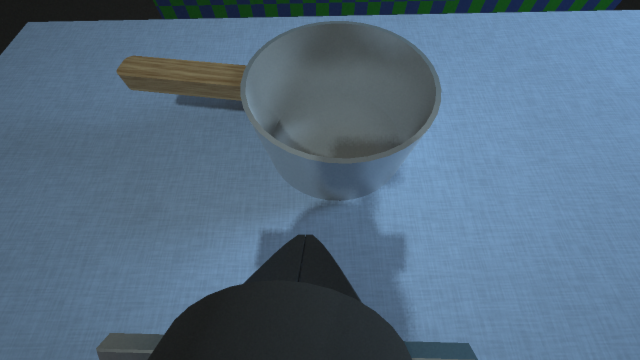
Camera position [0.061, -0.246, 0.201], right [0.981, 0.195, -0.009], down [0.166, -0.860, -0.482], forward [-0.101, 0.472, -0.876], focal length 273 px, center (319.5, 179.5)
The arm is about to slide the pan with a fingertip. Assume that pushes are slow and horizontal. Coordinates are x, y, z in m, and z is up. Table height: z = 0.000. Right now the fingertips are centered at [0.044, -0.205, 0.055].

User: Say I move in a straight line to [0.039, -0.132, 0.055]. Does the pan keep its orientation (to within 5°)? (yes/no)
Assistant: yes

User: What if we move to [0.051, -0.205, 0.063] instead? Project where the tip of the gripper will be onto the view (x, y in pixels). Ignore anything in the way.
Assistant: [318, 237]

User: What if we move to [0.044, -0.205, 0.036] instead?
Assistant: [307, 248]

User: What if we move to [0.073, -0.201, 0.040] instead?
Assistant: [357, 249]

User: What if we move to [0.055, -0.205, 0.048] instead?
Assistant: [325, 246]

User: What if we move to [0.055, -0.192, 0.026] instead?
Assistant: [329, 236]

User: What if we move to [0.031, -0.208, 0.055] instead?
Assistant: [281, 239]
